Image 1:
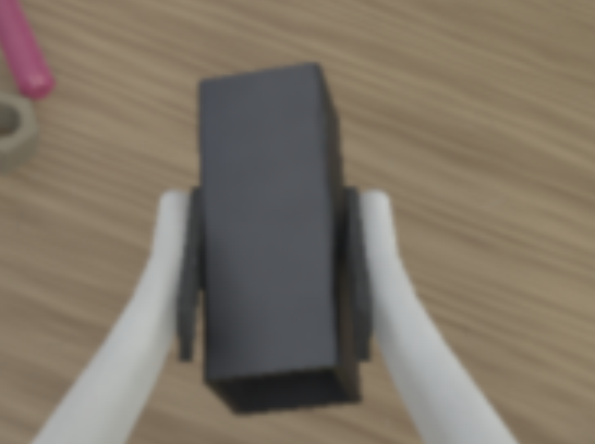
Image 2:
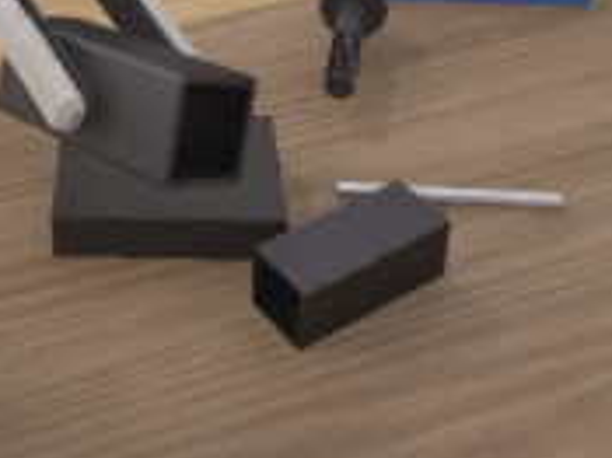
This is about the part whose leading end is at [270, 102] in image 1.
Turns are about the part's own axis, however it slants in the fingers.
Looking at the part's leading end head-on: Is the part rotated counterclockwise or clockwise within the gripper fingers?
Clockwise
